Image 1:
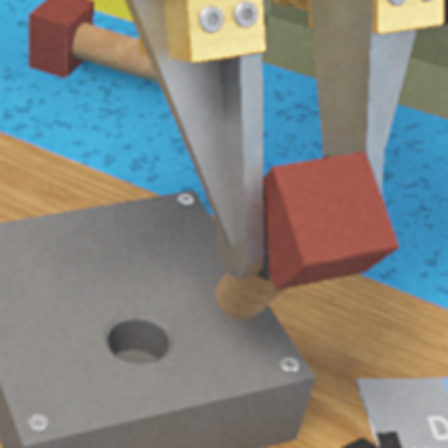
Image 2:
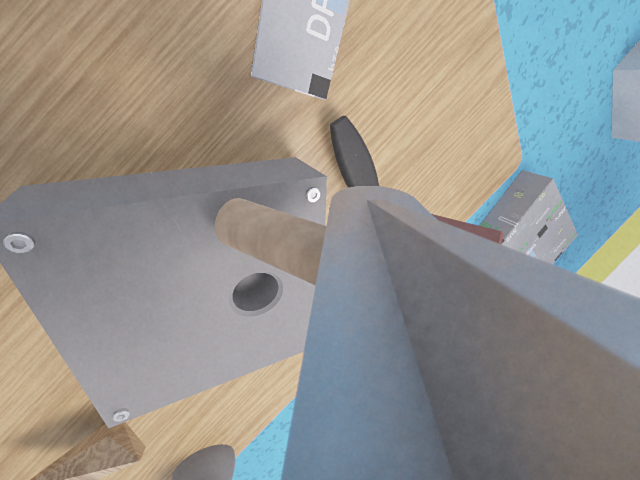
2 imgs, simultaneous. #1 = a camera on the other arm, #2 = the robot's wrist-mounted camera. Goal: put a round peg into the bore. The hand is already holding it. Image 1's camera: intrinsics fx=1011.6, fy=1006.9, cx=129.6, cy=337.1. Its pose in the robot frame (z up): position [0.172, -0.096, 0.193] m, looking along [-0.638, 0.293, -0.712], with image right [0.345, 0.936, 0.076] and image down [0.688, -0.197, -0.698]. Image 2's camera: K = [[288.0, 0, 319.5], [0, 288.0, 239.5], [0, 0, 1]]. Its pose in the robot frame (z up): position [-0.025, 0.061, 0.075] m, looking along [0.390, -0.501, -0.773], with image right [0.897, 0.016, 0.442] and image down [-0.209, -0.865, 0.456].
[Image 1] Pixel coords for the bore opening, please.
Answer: x=138, y=337
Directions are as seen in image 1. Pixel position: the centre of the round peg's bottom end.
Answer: x=239, y=295
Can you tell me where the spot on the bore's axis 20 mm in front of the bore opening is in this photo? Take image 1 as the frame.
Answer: x=145, y=285
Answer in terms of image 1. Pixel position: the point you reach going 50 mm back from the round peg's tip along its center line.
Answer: x=309, y=232
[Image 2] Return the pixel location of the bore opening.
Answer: x=257, y=294
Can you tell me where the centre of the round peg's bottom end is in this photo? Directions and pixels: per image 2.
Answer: x=235, y=222
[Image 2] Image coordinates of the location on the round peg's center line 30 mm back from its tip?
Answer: x=317, y=254
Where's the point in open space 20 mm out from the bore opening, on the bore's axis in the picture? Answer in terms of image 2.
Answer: x=274, y=332
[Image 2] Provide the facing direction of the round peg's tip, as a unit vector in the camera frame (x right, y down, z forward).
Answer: [-0.83, -0.29, 0.48]
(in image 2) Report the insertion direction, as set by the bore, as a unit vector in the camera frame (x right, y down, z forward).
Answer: [-0.44, -0.46, 0.77]
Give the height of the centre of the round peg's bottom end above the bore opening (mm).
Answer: 4 mm
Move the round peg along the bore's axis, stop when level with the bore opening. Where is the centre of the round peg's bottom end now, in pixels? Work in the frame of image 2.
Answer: x=232, y=217
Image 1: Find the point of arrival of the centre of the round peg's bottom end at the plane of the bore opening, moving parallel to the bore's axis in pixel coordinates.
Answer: x=237, y=304
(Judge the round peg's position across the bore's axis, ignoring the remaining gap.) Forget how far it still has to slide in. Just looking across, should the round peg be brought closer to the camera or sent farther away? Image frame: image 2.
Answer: farther away
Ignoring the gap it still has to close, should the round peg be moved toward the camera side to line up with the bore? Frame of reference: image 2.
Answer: No
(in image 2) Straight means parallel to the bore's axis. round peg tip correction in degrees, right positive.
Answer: 28
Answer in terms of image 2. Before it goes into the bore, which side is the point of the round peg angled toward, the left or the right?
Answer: It's angled toward the left.
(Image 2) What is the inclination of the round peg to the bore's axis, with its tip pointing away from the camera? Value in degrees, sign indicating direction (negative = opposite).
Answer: -8
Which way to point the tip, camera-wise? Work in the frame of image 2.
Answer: Away from the camera.
